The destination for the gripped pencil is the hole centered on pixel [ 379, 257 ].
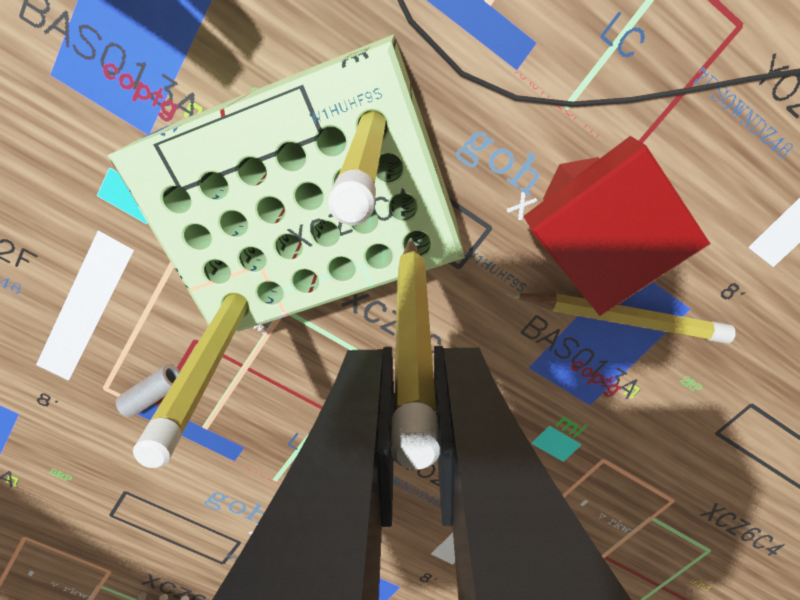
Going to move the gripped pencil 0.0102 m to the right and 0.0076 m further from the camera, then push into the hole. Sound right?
No. That move goes the wrong way. Shift the gripped pencil 0.0102 m to the left and 0.0076 m further from the camera. Then guide it straight in.

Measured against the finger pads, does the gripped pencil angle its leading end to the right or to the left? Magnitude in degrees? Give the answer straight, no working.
0.0°
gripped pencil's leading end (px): (410, 239)
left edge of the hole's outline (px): (365, 256)
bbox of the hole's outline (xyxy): [365, 244, 392, 269]
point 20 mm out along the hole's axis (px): (376, 283)
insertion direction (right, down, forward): [0.01, -0.46, 0.89]
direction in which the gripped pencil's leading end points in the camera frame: [0.01, -0.46, 0.89]
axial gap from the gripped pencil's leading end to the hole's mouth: 0.0016 m
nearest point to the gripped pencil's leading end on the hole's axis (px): (378, 259)
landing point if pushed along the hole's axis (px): (410, 237)
